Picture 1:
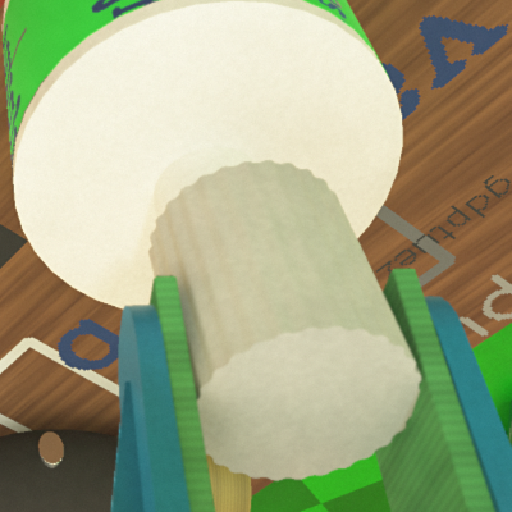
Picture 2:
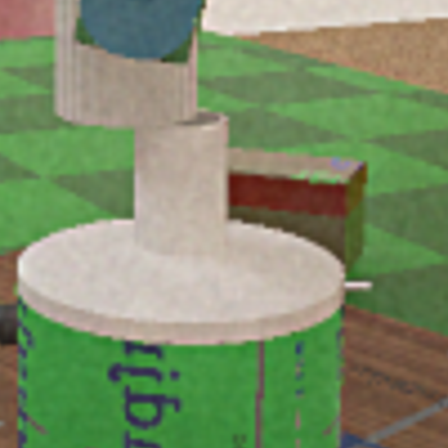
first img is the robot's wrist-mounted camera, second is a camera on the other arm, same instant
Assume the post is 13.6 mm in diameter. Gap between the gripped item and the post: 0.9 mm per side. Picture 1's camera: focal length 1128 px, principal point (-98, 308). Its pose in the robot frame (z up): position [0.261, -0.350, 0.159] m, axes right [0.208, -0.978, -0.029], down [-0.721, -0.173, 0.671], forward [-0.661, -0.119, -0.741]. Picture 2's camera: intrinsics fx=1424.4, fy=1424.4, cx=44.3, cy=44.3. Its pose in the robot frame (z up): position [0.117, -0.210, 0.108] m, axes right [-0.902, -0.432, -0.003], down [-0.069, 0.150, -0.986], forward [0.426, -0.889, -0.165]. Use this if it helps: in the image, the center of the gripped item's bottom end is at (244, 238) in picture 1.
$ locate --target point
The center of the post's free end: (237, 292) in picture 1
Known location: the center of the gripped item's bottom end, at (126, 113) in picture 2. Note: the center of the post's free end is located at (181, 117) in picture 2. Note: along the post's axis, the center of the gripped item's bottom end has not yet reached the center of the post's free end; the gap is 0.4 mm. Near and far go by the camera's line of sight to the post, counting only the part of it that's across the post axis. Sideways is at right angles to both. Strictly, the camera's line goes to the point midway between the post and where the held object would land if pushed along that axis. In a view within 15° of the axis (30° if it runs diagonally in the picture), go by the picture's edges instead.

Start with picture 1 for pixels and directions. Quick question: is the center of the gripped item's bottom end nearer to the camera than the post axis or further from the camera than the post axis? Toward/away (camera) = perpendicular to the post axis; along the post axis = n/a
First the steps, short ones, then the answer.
Picture 1: leading end at (244, 238), post at (237, 292)
Picture 2: leading end at (126, 113), post at (181, 117)
Let g be the gap along the axis, d the offset away from picture 1's camera, and s the offset to the right in picture 1
s ≈ 2.4 mm
In picture 1 it looks -5.4 mm out along the axis: 0.69 g + 0.73 d - 0.01 s = -5.4
In picture 2 it looks 0.4 mm out along the axis: 0.98 g + 0.06 d + 0.21 s = 0.4
Solving: g = 0.4 mm, d = -7.7 mm
Answer: nearer
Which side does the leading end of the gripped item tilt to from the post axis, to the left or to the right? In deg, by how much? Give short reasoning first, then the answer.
Leading end at (244, 238)
20 mm back along its center line: (291, 370)
If it were straight, that would be at (286, 371)
The difference has a component of 5.0 px to the right
At about 11.11 px/mm, that's 5.0 / 11.11 = 0.5 mm
Its tail end leans asin(0.5 / 20) = 1° that way, so its leading end points to the left
Answer: 1° left
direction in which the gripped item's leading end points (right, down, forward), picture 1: [0.01, -0.67, 0.74]
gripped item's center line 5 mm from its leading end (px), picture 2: (126, 80)
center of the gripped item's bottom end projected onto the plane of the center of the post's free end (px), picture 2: (126, 116)
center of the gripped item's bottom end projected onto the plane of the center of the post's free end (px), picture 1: (243, 236)
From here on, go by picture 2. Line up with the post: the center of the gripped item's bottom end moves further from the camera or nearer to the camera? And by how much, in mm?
0.4 mm nearer
